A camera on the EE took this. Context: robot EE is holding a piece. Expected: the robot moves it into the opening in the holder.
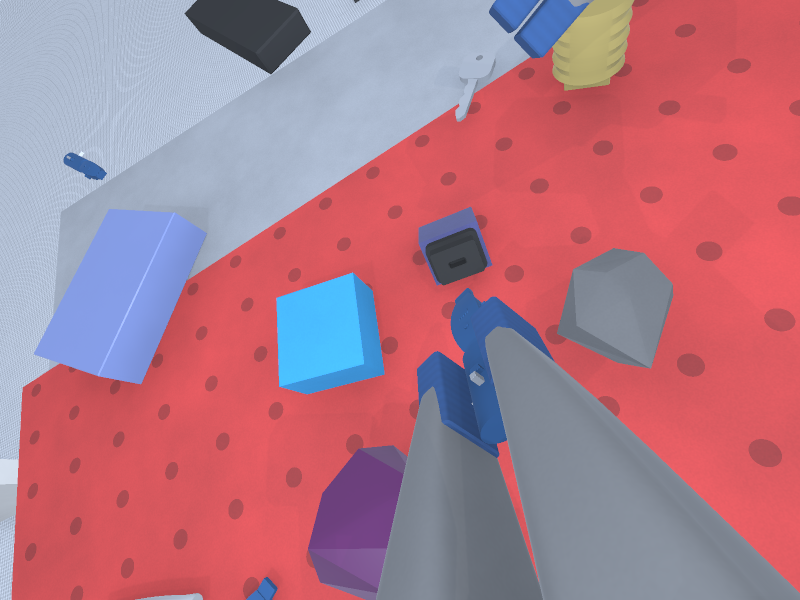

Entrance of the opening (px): (457, 263)
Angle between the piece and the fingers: 0 degrees
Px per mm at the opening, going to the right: 2.3
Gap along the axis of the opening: 35.4 mm
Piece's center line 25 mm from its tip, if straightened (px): (470, 332)
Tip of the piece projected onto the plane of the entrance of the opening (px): (456, 258)

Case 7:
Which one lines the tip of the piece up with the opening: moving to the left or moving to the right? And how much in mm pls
Right, 0.3 mm

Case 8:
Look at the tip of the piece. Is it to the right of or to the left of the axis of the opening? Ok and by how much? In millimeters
Left, 0.3 mm

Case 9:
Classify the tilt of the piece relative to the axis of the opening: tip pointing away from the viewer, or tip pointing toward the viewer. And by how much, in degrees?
Away, 1 degree

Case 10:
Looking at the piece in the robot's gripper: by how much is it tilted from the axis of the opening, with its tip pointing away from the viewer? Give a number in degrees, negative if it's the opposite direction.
1

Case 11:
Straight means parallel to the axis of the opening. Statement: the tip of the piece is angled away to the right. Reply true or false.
false

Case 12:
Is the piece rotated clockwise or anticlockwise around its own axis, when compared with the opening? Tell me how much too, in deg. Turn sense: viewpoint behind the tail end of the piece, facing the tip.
Anticlockwise, 27 degrees

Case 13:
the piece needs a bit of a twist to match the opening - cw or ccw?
cw

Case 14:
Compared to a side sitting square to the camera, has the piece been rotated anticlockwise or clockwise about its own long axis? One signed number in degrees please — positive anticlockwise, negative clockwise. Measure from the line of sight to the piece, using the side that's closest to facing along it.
31

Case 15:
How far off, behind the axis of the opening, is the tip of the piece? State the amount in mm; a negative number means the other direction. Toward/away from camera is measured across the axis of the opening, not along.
-2.3
